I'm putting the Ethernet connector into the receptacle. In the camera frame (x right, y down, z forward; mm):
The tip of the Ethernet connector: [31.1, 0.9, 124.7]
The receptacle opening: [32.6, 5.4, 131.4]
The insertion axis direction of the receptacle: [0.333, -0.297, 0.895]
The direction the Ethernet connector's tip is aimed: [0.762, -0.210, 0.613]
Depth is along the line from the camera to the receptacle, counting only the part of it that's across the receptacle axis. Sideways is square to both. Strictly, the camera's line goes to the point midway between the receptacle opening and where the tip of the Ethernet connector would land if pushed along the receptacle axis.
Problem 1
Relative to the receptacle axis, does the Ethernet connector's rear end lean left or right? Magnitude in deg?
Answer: Left, 29.2°
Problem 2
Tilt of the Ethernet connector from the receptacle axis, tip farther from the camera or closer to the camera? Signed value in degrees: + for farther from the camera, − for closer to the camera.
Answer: -7.9
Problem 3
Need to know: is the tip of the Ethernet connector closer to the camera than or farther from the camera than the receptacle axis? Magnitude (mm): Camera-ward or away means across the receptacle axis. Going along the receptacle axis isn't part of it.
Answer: Closer, 6 mm
